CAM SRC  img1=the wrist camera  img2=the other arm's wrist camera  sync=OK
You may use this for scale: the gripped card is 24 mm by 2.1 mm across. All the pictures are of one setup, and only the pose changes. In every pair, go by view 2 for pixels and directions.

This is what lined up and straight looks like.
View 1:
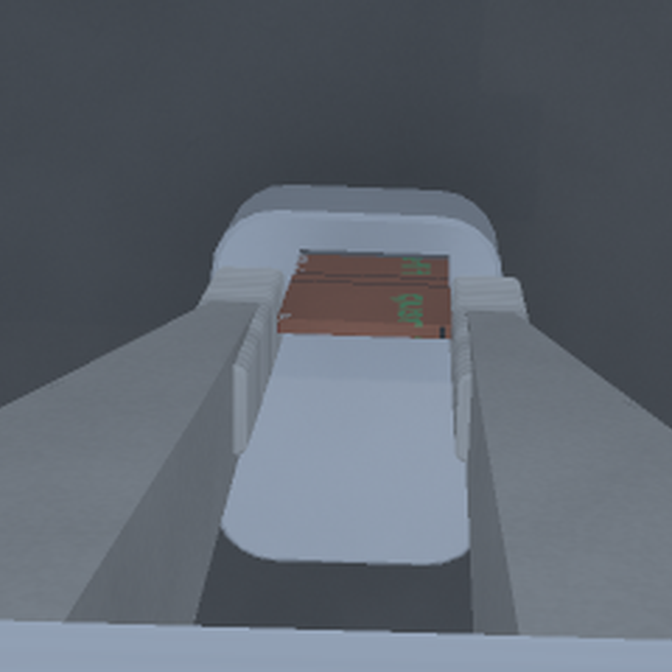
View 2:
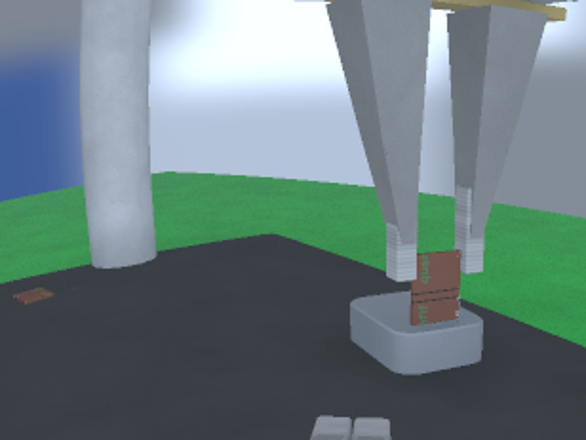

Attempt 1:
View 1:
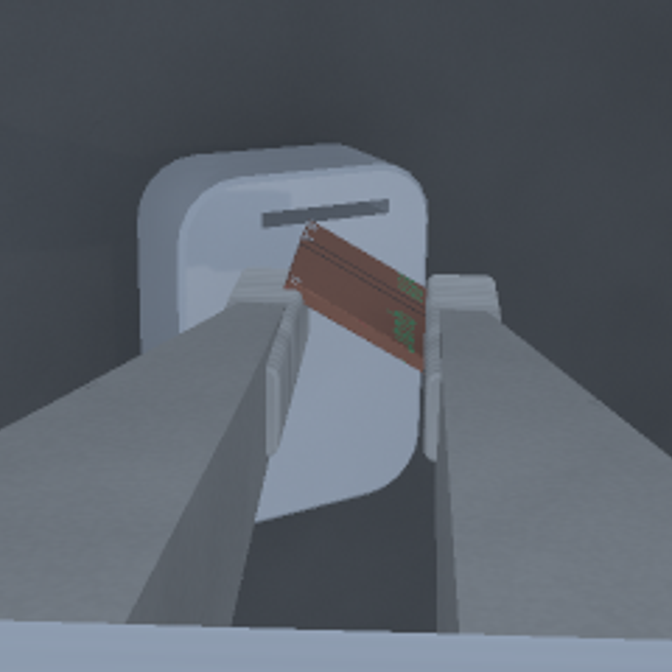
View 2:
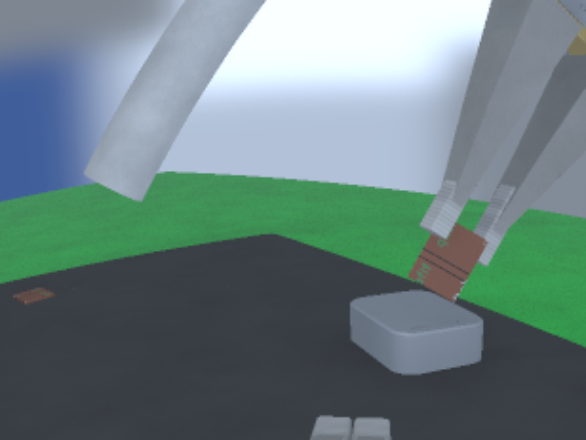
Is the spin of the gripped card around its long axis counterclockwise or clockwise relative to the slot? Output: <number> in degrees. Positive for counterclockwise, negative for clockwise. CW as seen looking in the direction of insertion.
-29.5

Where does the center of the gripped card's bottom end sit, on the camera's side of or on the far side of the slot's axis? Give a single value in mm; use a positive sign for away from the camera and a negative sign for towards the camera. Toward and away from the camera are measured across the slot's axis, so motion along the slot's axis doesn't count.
3.9

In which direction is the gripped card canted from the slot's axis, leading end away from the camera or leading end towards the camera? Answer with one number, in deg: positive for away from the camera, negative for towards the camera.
-17.5

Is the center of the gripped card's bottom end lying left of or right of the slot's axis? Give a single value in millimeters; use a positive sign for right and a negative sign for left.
-2.2

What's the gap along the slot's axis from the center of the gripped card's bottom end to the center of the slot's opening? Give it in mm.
15.4 mm

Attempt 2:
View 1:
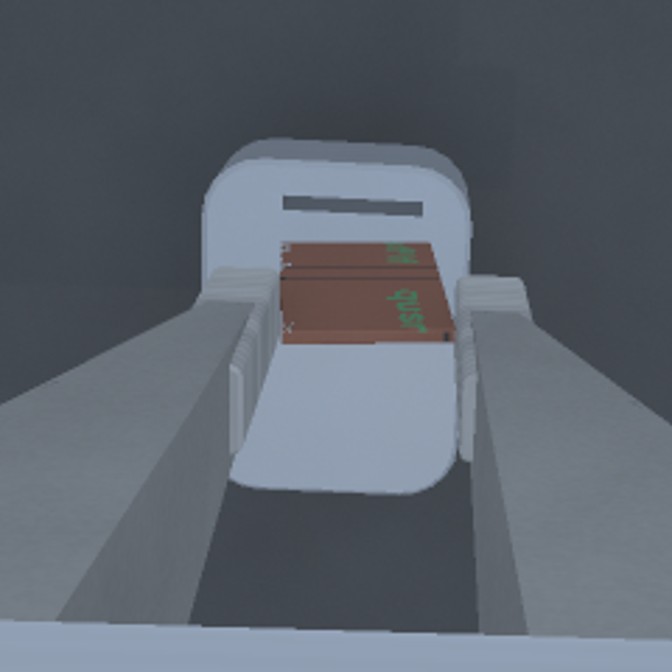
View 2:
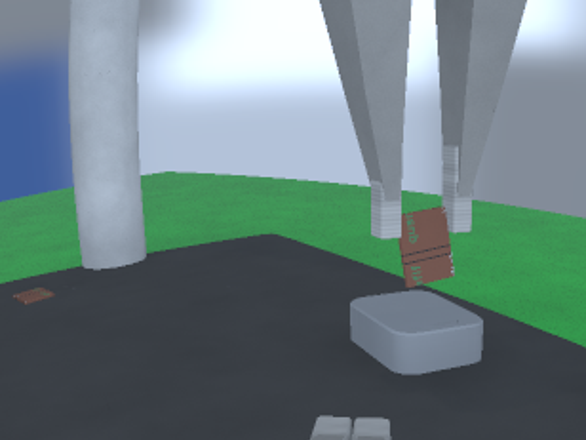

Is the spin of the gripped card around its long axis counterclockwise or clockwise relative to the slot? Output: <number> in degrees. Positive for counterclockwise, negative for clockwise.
0.7

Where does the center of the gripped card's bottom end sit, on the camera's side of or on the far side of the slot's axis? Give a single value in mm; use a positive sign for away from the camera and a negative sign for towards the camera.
0.7

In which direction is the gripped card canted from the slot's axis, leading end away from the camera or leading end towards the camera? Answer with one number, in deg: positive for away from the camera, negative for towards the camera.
-2.3

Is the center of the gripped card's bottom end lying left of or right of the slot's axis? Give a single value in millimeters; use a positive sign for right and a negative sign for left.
-2.3

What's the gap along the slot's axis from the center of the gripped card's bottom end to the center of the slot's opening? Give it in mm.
19.8 mm

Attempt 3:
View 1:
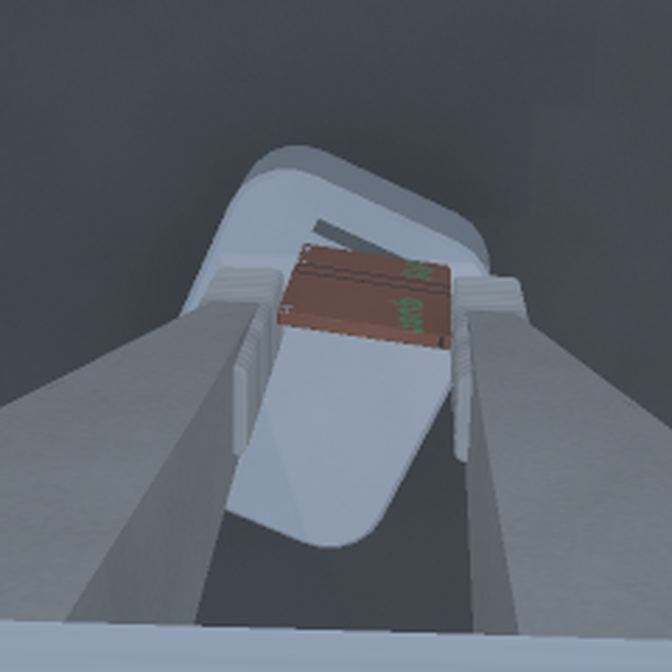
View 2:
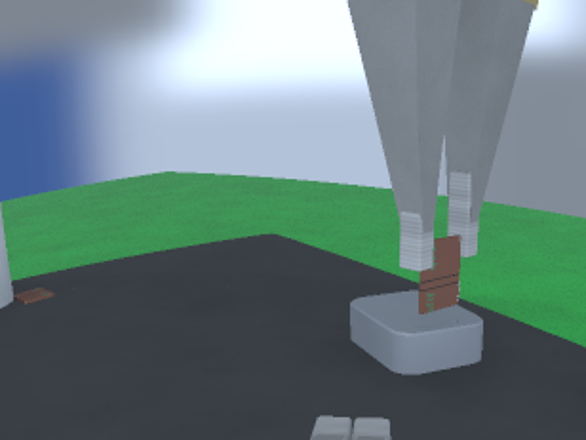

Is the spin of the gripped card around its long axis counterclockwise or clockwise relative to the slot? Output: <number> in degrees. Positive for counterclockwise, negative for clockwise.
16.7

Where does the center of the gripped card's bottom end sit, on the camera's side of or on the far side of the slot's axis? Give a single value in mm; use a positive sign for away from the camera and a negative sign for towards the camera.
-0.4

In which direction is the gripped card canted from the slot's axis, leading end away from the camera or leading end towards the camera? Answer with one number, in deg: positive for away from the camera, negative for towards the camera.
0.0

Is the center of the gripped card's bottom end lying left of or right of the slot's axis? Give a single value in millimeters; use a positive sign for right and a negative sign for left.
1.8

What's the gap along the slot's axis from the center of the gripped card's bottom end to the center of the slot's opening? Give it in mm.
7.8 mm

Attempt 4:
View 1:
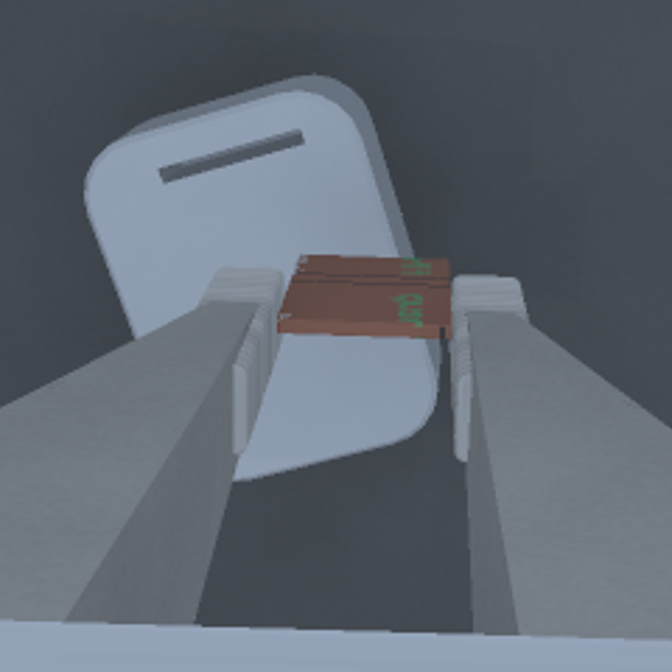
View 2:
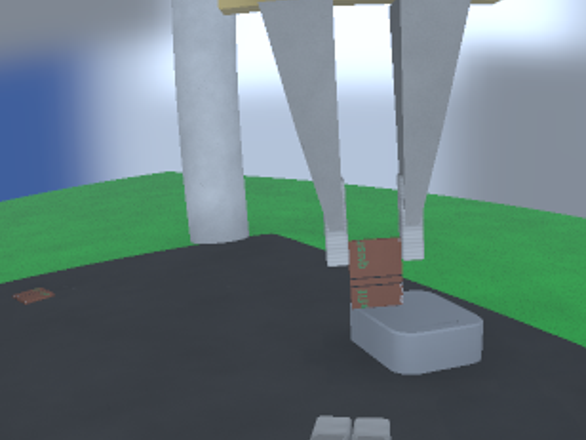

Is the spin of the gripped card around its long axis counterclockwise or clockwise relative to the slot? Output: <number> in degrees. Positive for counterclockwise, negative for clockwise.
-18.6

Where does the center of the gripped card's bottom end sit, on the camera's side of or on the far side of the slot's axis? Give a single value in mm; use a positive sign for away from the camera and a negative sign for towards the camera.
11.2

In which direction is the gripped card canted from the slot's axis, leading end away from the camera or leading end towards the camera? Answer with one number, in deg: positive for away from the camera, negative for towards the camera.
0.7

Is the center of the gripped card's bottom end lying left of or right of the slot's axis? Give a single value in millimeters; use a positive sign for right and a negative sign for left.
-26.2

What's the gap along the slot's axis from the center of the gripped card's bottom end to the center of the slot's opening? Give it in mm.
5.0 mm

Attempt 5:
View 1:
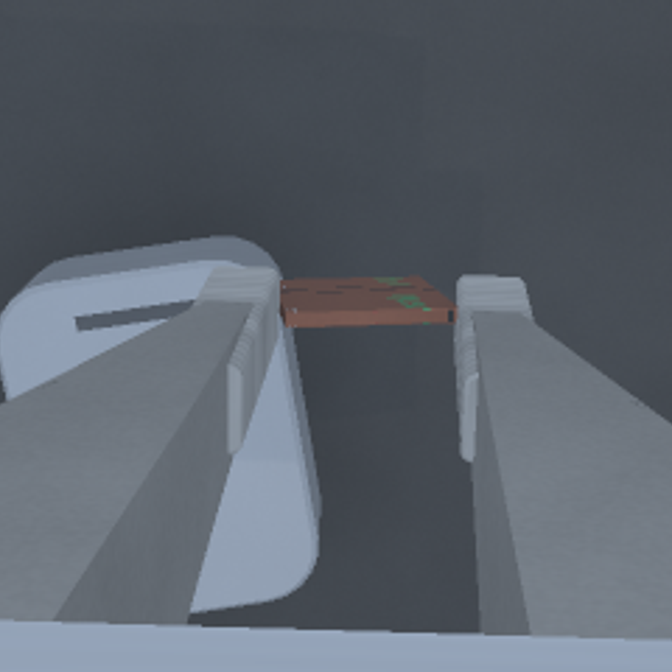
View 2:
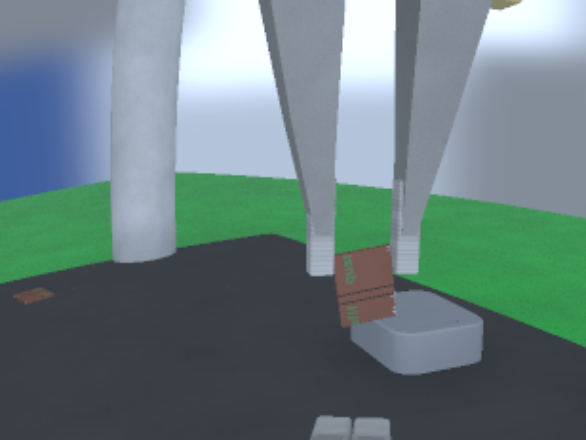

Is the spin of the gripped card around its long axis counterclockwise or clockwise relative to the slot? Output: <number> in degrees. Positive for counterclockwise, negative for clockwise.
-8.6

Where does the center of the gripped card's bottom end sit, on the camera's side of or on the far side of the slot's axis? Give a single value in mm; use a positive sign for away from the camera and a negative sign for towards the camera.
-17.3

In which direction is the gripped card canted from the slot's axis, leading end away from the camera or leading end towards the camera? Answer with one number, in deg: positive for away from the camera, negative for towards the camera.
8.3

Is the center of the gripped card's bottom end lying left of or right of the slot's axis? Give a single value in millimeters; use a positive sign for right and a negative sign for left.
-28.7

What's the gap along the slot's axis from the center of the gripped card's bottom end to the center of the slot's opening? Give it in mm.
7.4 mm
